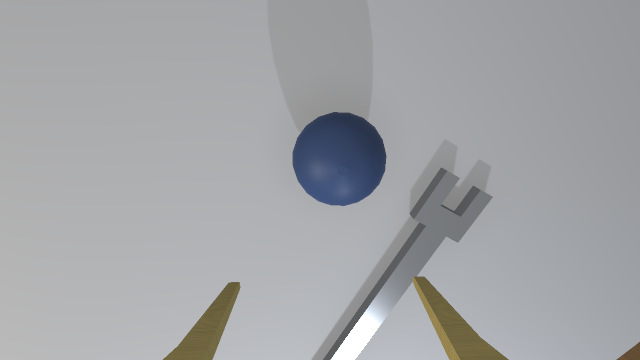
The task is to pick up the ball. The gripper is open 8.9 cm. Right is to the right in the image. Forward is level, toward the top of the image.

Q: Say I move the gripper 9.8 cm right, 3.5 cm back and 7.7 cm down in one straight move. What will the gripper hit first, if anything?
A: Nothing

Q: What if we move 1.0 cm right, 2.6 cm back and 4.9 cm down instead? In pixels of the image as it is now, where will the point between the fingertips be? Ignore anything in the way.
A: [338, 270]
